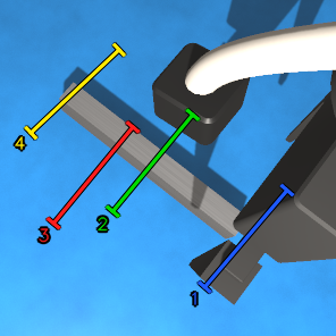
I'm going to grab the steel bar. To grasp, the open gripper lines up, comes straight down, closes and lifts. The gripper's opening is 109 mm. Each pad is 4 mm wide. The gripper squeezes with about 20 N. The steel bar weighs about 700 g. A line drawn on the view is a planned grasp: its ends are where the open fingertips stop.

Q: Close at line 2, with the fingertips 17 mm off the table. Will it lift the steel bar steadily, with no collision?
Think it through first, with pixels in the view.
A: Open fingertips: (112, 211) and (192, 114)
Way in: clear.
The fingers overlap it by 9 mm from their tips.
Width at the pads: 18 mm
Once gripped, the pads press on it head-on.
Weight: about 700 g
Center of mass: (149, 160), 3 mm horizontally from the middle of where it's gripped
The pads can hold that.
Answer: Yes
